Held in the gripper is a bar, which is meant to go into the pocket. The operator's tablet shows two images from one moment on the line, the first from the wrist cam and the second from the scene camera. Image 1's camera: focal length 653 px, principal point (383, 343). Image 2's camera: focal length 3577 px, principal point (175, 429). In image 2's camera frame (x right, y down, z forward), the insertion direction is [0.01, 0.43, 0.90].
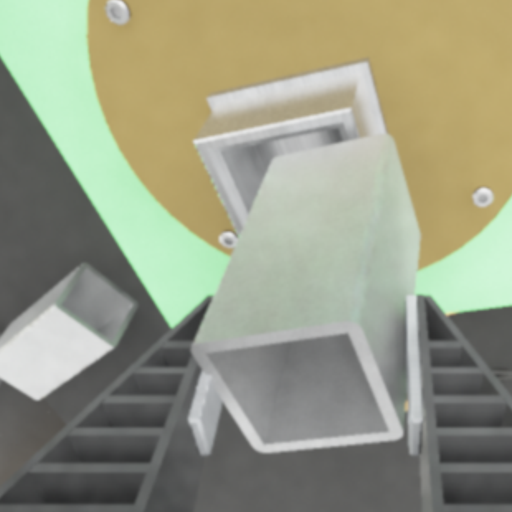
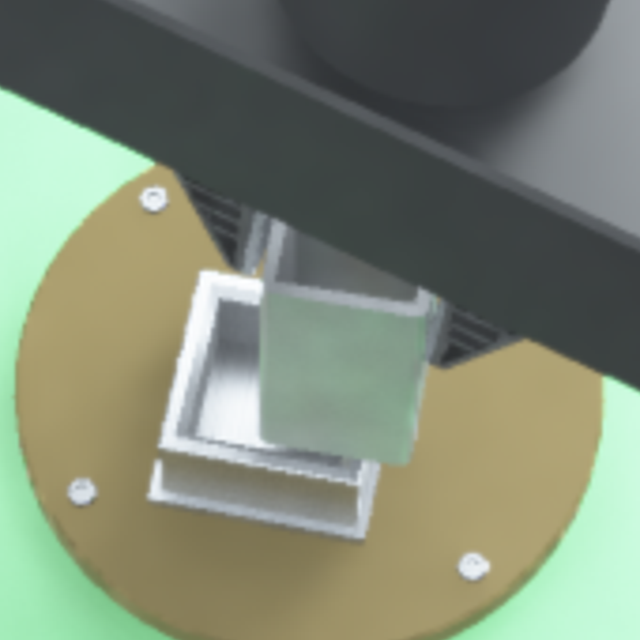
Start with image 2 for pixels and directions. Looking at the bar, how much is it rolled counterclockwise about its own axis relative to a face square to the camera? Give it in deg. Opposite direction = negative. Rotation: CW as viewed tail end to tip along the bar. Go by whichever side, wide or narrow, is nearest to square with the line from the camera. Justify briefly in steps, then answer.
Across its tip, its midline runs from (269, 372) to (422, 398)
Square to the camera, that would run from (268, 380) to (423, 390)
So it's rolled about 6° clockwise
=> -6
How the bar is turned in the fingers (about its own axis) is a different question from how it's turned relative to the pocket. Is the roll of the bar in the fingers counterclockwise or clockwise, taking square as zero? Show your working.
Across its tip, its midline runs from (269, 372) to (422, 398)
Square in the fingers, that would run from (276, 355) to (416, 416)
So it's rolled about 16° counterclockwise
=> Counterclockwise
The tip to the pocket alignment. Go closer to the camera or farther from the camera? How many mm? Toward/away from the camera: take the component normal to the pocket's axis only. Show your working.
Image 2: tip at (345, 385), pocket at (279, 375)
Image 1: tip at (348, 201), pocket at (297, 199)
Let g be the gap along the axis, d the offset away from image 2's camera, and s the offset to the right in image 2
s ≈ 13.1 mm
In image 2 it looks -1.6 mm out along the axis: 0.44 g + 0.9 d - 0.02 s = -1.6
In image 1 it looks -3.9 mm out along the axis: 0.56 g - 0.6 d - 0.58 s = -3.9
Solving: g = 3.3 mm, d = -3.1 mm
=> 3.1 mm farther
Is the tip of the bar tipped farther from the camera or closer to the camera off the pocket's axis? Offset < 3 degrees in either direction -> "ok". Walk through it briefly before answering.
If it were straight, the bar would be seen about 26° from end-on
It's seen about 26° from end-on
Its tail end leans 26 - 26 = 0°
=> ok
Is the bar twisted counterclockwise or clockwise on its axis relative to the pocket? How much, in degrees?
1 degree counterclockwise
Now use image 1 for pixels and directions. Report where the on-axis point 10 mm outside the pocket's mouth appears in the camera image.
(290, 221)
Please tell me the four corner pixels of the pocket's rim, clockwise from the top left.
(217, 155), (337, 131), (371, 239), (263, 256)
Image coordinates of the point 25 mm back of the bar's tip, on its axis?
(333, 263)
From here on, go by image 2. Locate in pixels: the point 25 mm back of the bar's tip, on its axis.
(350, 327)
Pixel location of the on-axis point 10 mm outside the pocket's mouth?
(279, 352)
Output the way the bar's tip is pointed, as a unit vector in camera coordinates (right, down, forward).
[0.01, 0.43, 0.90]
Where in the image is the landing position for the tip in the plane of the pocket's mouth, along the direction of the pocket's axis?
(345, 392)
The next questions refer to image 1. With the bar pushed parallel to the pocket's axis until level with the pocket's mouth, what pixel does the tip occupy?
(349, 194)
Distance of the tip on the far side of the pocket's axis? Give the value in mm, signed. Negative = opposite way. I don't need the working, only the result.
-6.1
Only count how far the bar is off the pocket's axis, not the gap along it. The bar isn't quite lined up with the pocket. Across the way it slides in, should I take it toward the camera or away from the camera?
away
